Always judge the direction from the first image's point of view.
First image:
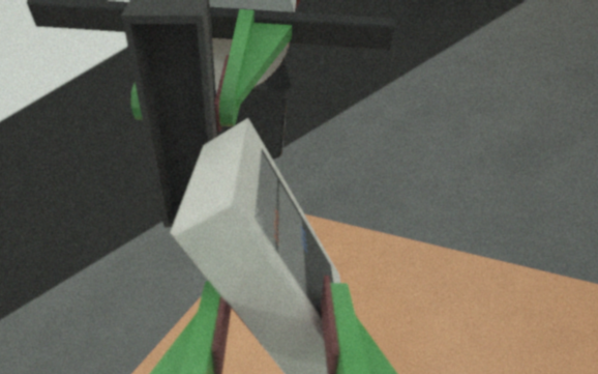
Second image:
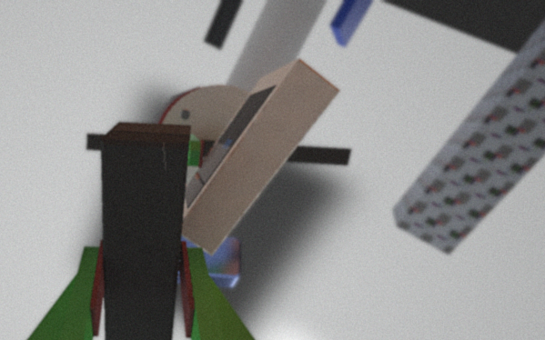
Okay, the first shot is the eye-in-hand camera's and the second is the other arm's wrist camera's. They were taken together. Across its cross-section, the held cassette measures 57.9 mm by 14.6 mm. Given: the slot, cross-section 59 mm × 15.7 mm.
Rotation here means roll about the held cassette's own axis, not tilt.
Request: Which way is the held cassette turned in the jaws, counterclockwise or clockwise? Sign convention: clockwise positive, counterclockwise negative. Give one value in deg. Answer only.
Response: -30.5
